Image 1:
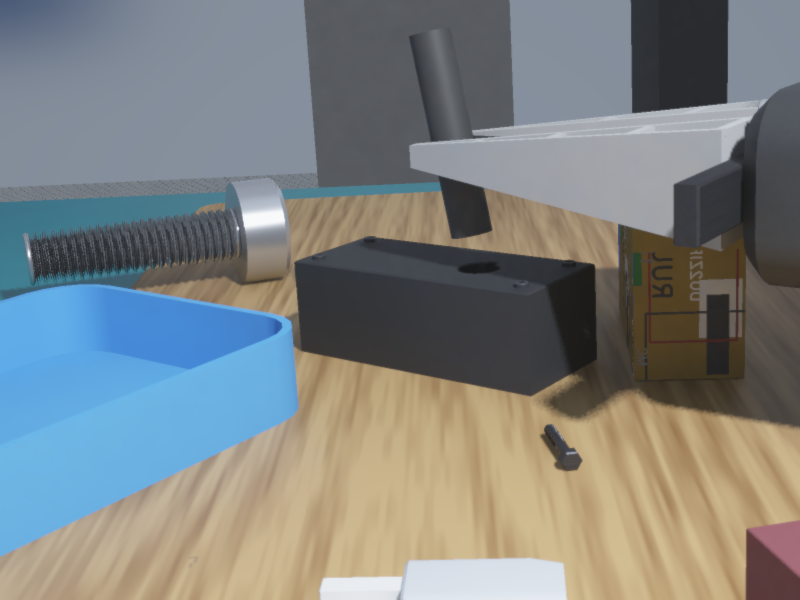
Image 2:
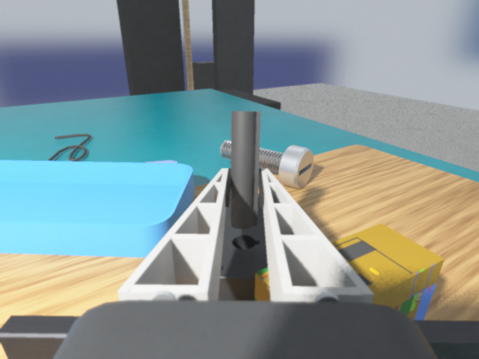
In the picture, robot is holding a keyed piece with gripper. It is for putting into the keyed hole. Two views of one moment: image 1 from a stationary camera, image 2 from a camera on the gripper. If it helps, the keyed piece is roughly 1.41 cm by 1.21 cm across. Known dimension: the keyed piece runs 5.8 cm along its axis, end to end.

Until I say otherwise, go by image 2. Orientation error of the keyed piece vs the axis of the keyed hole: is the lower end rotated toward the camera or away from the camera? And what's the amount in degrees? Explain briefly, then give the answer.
If it were straight, the keyed piece would be seen about 57° from end-on
It's seen about 69° from end-on
Its top leans 69 - 57 = 12° away from the camera, so its lower end points toward the camera
So: 12 degrees toward

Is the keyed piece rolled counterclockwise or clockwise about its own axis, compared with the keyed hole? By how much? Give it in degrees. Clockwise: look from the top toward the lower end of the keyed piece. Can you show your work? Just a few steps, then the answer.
Across its lower end, its midline runs from [228, 224] to [255, 224]
Matched to the keyed hole, that would run from [228, 224] to [255, 225]
So it's rolled about 2° counterclockwise
So: 2 degrees counterclockwise

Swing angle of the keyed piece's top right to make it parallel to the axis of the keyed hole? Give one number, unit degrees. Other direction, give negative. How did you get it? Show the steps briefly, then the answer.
Lower end at [241, 224]
50 mm back along its center line: [243, 128]
If it were straight, that would be at [242, 132]
The difference has a component of 1.5 px right
At about 2.1 px/mm, that's 1.5 / 2.1 = 0.7 mm
Its top leans asin(0.7 / 50) = 1° that way, so its lower end points left
So: -1

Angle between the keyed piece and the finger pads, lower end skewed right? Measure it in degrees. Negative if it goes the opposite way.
-1

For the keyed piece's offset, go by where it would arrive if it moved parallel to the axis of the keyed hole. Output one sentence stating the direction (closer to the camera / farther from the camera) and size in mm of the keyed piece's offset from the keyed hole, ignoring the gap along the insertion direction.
The keyed piece is 1.0 mm farther from the camera.

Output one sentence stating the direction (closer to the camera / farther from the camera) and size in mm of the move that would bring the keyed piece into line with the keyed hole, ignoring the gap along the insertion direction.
Move it 1.0 mm closer to the camera.
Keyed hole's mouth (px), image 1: [478, 267]
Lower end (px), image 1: [471, 234]
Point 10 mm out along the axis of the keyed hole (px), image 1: [477, 234]
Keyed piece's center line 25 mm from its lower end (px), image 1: [454, 148]
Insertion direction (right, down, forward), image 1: [0.06, 0.96, 0.27]
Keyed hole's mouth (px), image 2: [244, 241]
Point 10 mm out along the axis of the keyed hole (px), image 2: [244, 226]
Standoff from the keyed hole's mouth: 10.2 mm
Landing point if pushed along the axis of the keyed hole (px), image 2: [241, 240]
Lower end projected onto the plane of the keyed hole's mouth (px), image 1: [473, 268]

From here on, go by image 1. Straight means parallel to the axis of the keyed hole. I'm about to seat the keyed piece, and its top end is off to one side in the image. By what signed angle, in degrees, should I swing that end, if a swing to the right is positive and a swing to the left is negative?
9°

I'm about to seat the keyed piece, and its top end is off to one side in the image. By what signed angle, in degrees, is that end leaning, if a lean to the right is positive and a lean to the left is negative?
-9°
